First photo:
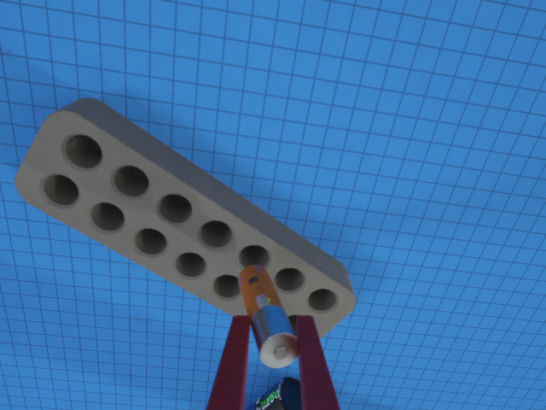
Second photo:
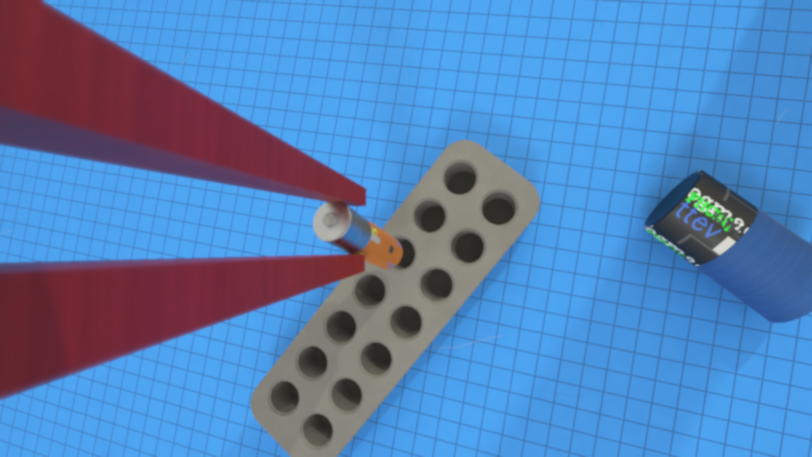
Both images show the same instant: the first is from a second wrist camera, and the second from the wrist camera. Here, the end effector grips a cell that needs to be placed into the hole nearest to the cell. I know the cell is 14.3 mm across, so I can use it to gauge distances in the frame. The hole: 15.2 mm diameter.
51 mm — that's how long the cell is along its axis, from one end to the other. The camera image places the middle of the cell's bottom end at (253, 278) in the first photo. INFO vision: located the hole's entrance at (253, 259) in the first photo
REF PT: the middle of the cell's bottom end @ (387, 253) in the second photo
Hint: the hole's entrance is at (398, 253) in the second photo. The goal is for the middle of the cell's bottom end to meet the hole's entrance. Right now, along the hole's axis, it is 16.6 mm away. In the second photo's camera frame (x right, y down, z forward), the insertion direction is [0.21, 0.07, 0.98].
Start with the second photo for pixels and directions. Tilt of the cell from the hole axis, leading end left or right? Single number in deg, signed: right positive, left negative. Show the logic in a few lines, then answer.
Leading end at (387, 253)
50 mm back along its center line: (330, 220)
If it were straight, that would be at (348, 251)
The difference has a component of 19.9 px left
At about 2.91 px/mm, that's 19.9 / 2.91 = 6.8 mm
Its back end leans asin(6.8 / 50) = 8° that way, so its leading end points right
Answer: 8

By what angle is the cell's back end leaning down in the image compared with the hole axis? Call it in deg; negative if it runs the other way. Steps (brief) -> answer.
Leading end at (387, 253)
50 mm back along its center line: (330, 220)
If it were straight, that would be at (348, 251)
The difference has a component of 32.0 px up in the image
At about 3.07 px/mm, that's 32.0 / 3.07 = 10.4 mm
Its back end leans asin(10.4 / 50) = 12° that way, so its leading end points down in the image
Answer: -12

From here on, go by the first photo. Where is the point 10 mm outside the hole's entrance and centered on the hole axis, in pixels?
(253, 271)

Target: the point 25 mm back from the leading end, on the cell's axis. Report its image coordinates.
(264, 309)

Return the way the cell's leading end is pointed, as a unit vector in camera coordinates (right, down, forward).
[-0.23, -0.32, 0.92]

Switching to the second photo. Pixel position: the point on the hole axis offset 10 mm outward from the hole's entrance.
(393, 253)

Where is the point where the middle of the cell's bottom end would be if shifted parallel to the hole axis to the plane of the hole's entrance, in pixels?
(396, 253)

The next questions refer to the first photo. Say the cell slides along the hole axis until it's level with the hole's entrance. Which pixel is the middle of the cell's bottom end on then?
(253, 256)

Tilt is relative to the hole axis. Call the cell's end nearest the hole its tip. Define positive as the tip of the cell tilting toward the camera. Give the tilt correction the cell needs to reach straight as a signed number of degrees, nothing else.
9
